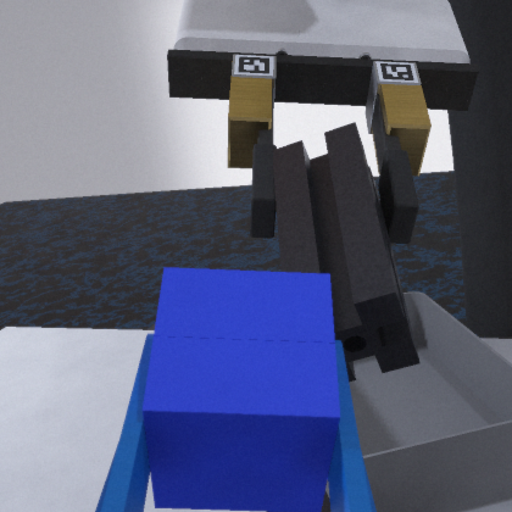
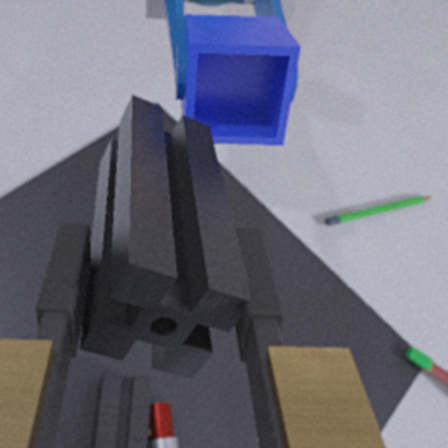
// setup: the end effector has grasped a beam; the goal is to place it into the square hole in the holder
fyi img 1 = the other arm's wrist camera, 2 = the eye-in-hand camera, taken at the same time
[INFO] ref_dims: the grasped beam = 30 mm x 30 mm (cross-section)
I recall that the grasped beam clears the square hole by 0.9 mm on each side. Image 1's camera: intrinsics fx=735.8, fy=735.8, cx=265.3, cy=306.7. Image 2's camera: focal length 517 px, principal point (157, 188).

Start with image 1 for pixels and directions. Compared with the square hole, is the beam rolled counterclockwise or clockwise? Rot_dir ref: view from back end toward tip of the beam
Clockwise

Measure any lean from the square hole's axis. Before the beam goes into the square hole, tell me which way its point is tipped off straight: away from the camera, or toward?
Toward

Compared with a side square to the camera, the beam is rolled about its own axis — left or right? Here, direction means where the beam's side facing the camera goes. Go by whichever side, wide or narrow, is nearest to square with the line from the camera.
Left

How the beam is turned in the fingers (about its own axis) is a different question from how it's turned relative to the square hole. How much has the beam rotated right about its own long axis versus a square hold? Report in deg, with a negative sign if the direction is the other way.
-23

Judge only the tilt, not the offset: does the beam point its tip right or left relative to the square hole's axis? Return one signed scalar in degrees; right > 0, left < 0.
3

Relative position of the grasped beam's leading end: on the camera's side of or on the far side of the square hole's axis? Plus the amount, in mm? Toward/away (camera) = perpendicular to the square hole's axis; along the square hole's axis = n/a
18.5 mm to the far side

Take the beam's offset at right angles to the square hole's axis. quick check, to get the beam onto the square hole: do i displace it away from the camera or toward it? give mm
toward the camera, 18.5 mm

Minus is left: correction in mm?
-28.4 mm

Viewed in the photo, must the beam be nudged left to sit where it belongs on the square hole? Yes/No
Yes

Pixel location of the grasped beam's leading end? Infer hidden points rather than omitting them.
(355, 344)

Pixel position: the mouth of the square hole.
(245, 326)

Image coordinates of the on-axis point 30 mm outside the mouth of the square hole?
(248, 246)

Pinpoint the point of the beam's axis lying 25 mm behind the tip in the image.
(344, 282)

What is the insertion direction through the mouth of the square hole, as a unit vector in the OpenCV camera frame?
[-0.01, 0.72, -0.69]

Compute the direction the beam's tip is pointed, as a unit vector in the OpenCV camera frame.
[0.04, 0.70, -0.71]

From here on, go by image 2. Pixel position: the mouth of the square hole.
(239, 97)

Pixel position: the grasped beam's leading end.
(154, 144)

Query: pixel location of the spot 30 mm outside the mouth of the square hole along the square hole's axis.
(250, 134)

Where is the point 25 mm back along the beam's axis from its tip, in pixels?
(156, 183)

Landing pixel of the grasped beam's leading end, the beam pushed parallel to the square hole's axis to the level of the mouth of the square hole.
(154, 133)

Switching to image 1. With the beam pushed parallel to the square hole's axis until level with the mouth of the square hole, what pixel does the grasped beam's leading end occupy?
(357, 369)

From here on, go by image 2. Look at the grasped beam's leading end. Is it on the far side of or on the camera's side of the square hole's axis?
Far side

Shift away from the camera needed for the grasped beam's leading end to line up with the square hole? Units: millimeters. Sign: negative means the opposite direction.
-9.9

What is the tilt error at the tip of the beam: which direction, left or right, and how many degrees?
Left, 2°
